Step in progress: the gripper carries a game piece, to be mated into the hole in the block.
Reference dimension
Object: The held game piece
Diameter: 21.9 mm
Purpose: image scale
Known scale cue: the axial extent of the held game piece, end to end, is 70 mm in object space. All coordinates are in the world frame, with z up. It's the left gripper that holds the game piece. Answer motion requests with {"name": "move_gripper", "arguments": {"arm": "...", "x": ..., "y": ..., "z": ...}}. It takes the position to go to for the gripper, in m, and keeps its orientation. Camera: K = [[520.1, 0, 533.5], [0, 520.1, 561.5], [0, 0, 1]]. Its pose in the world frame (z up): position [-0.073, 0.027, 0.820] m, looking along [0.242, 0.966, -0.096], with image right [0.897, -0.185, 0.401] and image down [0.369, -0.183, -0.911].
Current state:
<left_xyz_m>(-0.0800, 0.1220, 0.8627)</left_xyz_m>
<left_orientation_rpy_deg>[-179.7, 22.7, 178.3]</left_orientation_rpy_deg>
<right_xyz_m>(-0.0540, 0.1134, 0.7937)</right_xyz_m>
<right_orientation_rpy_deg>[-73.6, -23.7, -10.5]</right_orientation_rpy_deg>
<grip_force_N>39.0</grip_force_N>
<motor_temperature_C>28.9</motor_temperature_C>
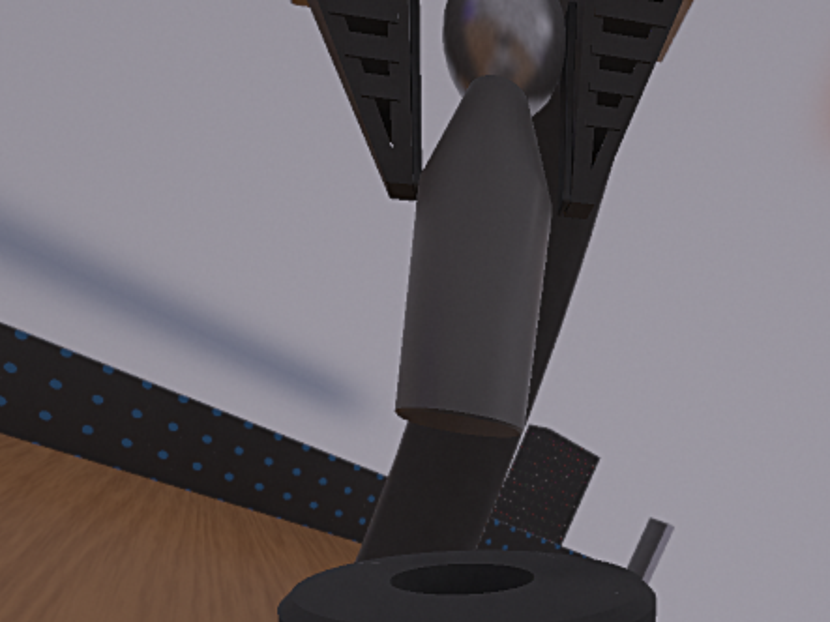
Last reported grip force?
39.0 N
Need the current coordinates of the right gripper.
(-0.0540, 0.1134, 0.7937)
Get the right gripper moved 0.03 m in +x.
{"name": "move_gripper", "arguments": {"arm": "right", "x": -0.0240, "y": 0.1134, "z": 0.7937}}
